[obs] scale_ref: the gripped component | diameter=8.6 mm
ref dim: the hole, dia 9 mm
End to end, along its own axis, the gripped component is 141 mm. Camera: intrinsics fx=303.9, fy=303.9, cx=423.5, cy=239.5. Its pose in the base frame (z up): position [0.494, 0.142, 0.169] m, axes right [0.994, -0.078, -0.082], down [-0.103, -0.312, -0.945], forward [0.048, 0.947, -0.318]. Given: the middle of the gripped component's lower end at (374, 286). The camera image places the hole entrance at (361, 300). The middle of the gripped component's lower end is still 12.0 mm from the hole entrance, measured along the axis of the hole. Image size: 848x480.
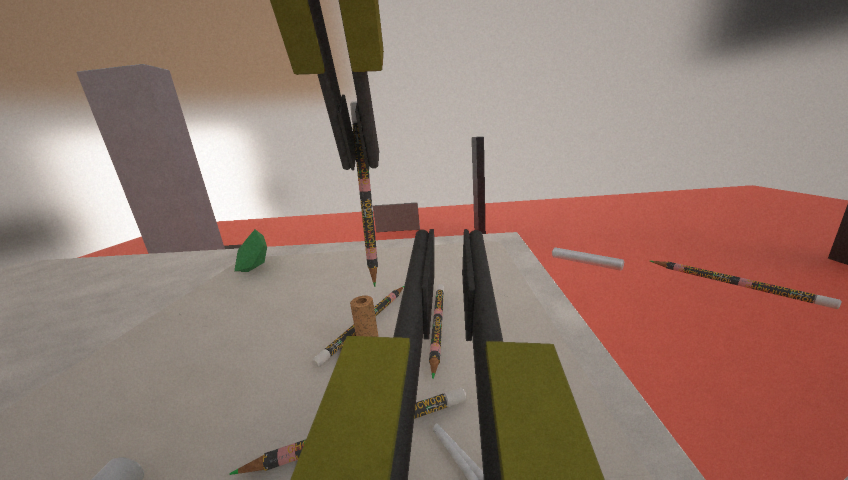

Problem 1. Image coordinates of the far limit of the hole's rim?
(361, 298)
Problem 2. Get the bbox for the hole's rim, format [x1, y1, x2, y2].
[356, 298, 366, 303]
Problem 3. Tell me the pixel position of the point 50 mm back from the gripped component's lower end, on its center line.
(368, 228)
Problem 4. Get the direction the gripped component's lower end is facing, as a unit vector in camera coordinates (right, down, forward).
[0.05, 0.96, 0.27]
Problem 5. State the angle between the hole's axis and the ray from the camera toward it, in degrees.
62°
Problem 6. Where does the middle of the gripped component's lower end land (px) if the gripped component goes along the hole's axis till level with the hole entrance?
(376, 299)
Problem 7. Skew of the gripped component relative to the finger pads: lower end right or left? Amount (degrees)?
0°
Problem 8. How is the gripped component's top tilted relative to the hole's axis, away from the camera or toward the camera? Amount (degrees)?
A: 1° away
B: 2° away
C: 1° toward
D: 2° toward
B
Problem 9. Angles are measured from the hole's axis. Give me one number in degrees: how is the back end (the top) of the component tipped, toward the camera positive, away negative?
-2°
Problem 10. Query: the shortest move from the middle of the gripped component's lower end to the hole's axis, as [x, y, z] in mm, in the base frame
[-12.9, 1.0, 0.0]
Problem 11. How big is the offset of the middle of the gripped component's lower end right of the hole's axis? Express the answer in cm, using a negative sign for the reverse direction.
1.3
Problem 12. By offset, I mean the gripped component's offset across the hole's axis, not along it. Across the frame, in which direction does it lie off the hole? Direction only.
right
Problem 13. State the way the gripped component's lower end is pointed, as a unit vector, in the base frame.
[-0.04, -0.05, -1.00]
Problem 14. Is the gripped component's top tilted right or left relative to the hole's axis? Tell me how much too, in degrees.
Right, 2°
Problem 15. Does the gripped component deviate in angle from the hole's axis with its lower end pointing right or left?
Left
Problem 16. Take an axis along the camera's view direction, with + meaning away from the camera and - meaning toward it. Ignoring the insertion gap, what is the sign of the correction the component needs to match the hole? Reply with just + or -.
+
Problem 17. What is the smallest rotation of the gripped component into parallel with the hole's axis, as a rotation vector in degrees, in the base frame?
[3, -2, 0]
